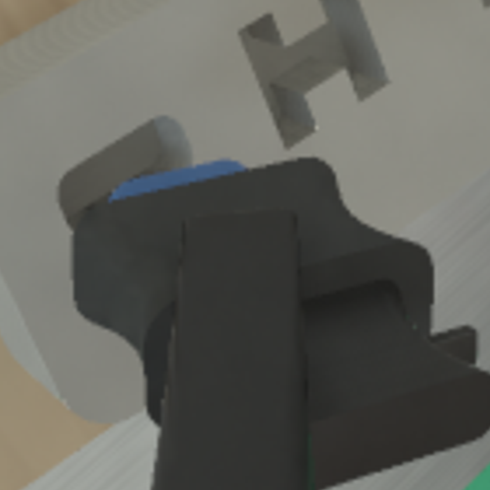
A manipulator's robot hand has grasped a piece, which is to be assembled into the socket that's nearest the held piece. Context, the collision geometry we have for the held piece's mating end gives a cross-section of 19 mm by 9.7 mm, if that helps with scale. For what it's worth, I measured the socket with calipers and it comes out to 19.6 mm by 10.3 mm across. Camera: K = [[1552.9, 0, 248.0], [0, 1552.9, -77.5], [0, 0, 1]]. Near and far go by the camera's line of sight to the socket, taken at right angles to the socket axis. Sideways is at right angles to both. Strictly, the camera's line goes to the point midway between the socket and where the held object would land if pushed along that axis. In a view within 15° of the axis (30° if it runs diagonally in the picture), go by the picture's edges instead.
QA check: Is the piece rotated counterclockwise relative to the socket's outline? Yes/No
No

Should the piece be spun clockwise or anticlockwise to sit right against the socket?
anticlockwise

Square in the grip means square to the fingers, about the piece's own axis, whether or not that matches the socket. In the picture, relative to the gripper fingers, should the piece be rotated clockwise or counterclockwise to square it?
It should be rotated counterclockwise.

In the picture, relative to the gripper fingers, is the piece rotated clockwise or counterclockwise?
It's rotated clockwise.

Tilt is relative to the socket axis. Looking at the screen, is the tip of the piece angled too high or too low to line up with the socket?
Too high
